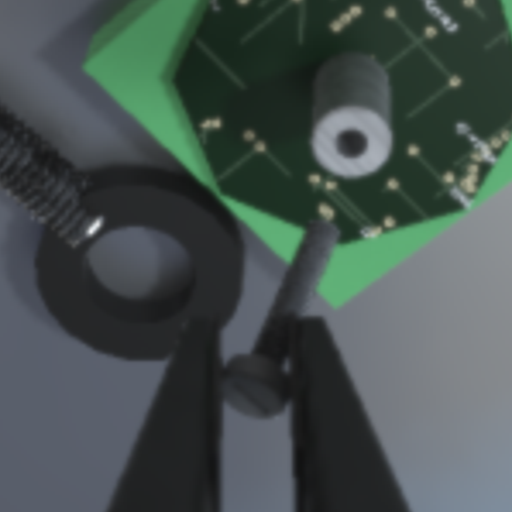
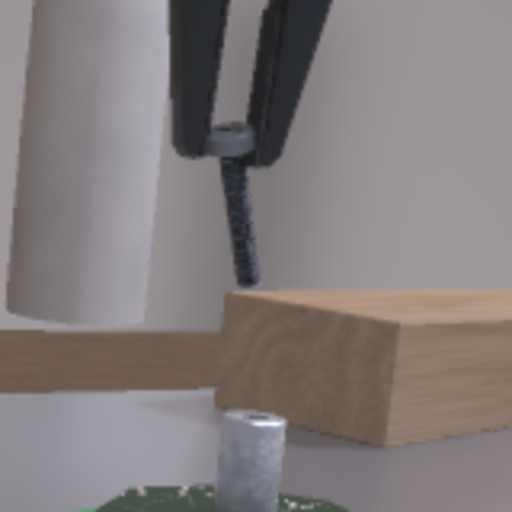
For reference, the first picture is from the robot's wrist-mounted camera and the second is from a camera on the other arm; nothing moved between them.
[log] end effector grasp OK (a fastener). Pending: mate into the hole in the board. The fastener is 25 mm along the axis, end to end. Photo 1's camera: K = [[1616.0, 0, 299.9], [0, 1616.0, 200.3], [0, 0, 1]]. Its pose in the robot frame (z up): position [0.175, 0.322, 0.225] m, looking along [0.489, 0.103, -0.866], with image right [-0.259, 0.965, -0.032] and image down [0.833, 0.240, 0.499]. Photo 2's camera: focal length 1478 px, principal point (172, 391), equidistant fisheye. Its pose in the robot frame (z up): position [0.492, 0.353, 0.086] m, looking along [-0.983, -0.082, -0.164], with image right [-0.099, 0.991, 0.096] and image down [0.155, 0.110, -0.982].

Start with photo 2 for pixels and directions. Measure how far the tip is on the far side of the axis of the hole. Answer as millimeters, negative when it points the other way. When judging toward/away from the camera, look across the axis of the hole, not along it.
-1
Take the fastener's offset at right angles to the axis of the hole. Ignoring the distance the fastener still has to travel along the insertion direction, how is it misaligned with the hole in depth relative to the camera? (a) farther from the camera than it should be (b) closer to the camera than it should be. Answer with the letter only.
b
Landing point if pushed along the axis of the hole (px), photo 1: (326, 145)
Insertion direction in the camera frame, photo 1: [0.03, -0.50, 0.87]
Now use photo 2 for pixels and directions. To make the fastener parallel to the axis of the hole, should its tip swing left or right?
Left
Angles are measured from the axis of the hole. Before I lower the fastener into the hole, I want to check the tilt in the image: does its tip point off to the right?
Yes
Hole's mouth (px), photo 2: (254, 416)
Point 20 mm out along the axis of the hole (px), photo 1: (350, 225)
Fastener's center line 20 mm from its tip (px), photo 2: (231, 160)
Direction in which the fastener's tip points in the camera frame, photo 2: [0.15, 0.87, 0.47]
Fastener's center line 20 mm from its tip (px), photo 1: (265, 363)
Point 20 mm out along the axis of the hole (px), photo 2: (268, 288)
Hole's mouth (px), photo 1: (351, 143)
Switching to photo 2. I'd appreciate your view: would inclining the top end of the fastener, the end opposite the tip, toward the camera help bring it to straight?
No
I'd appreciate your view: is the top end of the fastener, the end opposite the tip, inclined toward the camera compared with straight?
Yes
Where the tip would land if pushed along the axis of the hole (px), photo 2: (235, 415)
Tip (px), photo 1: (323, 230)
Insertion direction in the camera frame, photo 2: [-0.10, 0.98, 0.16]
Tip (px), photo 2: (249, 282)
